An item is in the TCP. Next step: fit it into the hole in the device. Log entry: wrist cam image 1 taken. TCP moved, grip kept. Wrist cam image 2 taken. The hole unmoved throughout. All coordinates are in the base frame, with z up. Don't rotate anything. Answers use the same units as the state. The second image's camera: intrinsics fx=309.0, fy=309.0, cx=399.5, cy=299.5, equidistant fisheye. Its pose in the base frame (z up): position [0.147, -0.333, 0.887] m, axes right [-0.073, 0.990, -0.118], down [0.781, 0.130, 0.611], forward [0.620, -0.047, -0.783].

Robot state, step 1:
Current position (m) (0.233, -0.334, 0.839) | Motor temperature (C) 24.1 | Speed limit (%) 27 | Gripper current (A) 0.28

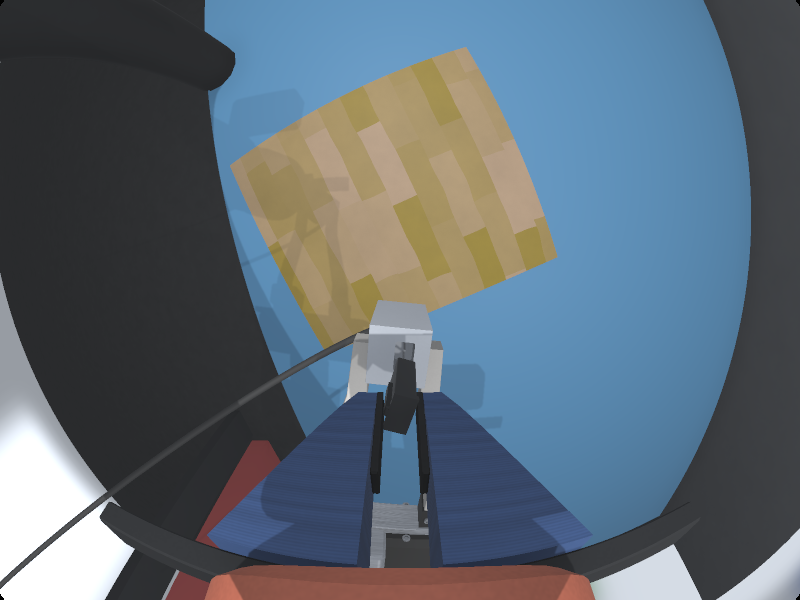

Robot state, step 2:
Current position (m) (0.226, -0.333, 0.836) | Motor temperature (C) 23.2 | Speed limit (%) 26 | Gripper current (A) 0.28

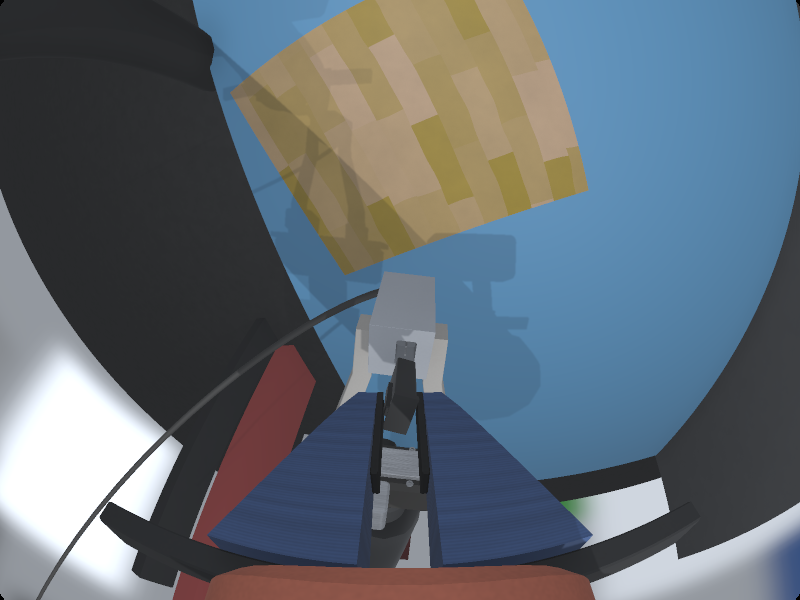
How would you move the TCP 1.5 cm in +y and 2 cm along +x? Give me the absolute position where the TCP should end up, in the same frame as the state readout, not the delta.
(0.246, -0.318, 0.836)
